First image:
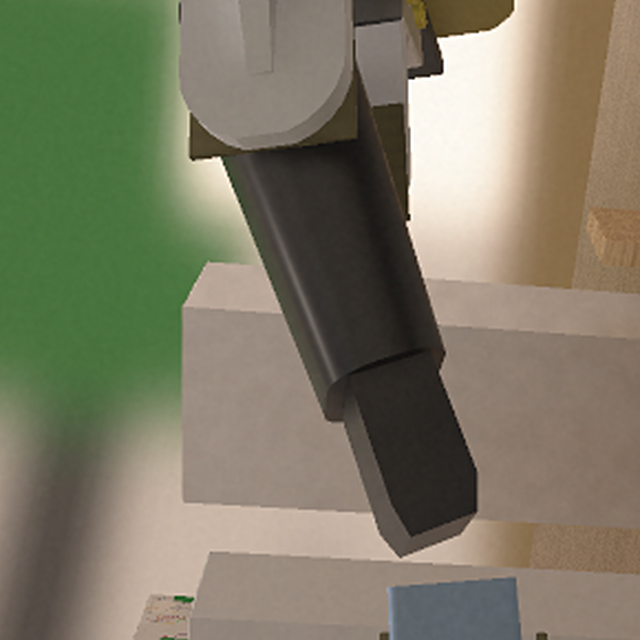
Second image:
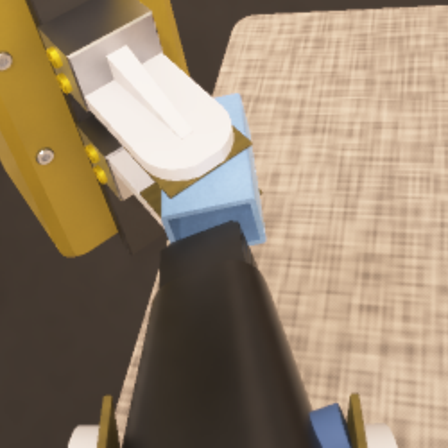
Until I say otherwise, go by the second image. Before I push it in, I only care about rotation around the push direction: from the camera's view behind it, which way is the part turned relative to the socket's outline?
Counterclockwise
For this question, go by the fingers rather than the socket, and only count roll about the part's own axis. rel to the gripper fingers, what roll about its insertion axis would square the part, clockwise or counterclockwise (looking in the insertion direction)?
clockwise
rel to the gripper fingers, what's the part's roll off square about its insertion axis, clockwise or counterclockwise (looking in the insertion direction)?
counterclockwise
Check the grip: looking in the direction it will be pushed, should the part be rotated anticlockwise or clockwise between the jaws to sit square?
It should be rotated clockwise between the jaws.
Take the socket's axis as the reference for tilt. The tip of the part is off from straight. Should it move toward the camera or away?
toward
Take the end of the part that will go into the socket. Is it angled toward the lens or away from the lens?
Away from the lens
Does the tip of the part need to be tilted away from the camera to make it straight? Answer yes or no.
no
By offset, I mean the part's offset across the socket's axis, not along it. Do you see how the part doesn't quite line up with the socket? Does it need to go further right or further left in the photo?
It needs to go further right.
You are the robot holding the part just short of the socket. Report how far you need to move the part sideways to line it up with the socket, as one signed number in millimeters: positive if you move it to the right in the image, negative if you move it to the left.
+1.5 mm
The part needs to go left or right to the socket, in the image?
Right
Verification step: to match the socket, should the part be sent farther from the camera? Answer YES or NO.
YES
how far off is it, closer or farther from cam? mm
closer, 0.8 mm
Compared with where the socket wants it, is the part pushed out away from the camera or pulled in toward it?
Pulled in
